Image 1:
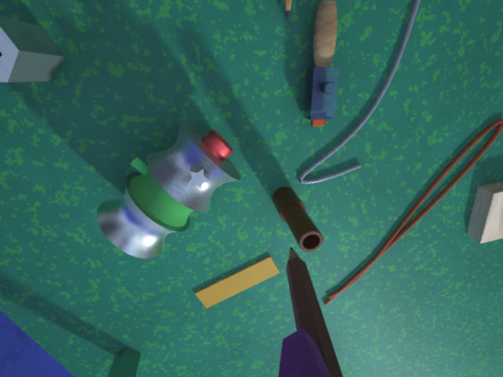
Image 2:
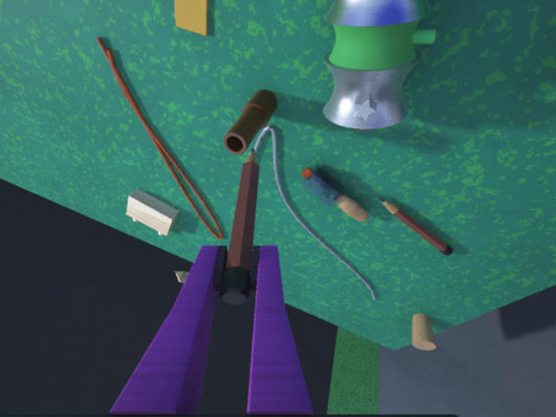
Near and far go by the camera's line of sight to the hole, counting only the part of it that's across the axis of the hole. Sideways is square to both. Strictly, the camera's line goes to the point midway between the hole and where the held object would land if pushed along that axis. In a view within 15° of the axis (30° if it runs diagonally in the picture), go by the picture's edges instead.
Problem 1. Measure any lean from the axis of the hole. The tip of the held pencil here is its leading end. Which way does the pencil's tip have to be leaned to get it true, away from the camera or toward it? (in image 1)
Toward
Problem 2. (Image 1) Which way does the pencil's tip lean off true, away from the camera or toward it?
Away
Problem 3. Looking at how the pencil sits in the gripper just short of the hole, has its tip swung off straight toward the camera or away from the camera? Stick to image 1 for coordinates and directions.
Its tip has swung 15.1° away from the camera.
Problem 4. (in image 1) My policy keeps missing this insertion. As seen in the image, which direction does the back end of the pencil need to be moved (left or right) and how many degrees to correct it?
Right, 4.4 degrees
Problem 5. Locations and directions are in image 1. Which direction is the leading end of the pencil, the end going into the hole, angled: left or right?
right
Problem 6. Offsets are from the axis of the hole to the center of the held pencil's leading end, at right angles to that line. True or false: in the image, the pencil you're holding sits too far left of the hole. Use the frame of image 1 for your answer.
True
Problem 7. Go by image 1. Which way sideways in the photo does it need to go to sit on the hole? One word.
right
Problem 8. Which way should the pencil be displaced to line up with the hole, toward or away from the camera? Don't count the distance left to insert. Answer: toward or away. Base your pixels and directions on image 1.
away
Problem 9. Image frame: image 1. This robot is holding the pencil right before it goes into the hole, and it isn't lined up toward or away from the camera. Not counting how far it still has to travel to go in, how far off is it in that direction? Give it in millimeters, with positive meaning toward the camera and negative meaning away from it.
+15.8 mm
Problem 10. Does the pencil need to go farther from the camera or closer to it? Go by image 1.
Farther from the camera, by 15.8 mm.
